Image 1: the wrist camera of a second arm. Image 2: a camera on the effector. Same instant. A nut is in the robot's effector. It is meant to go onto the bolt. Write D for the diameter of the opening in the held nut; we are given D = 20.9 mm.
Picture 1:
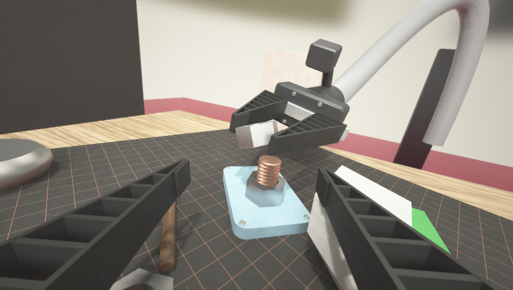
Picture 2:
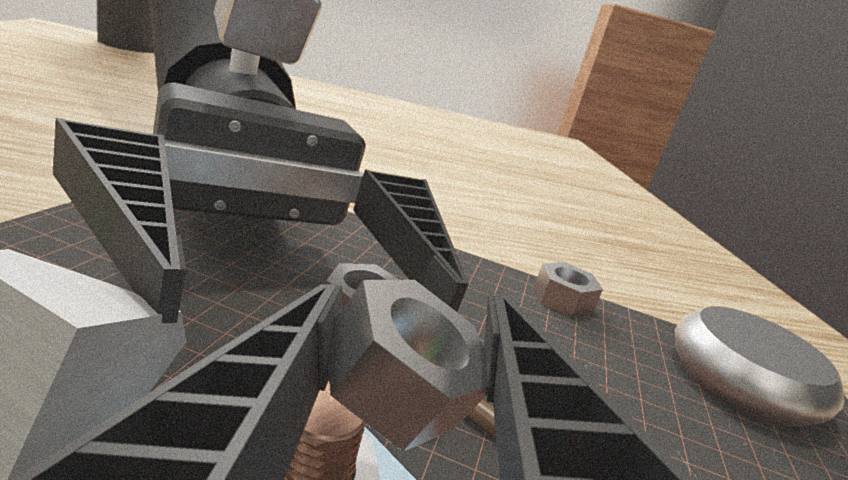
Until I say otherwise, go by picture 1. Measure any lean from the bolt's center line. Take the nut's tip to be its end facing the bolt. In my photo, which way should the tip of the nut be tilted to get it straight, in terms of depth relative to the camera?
Away from the camera
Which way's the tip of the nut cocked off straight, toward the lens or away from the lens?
Toward
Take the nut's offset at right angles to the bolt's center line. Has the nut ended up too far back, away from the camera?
Yes
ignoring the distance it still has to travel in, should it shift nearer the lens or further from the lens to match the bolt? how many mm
nearer the lens, 5.7 mm
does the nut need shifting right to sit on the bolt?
yes
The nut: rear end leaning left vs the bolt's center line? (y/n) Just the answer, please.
yes
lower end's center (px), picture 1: (259, 143)
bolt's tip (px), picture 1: (270, 159)
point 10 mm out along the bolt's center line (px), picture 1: (272, 148)
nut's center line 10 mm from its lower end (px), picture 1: (257, 132)
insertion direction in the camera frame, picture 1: [-0.12, 0.93, 0.34]
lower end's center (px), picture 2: (388, 381)
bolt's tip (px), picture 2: (327, 406)
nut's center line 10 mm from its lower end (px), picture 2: (412, 353)
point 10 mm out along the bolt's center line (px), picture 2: (334, 373)
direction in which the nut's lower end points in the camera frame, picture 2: [-0.56, 0.74, 0.36]
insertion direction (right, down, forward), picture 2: [-0.23, 0.89, 0.40]
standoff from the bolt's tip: 11.0 mm
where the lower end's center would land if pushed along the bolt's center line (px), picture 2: (379, 417)
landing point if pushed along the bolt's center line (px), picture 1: (258, 155)
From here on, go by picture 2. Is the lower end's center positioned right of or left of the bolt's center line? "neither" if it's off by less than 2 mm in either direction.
right
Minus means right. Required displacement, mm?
12.5 mm
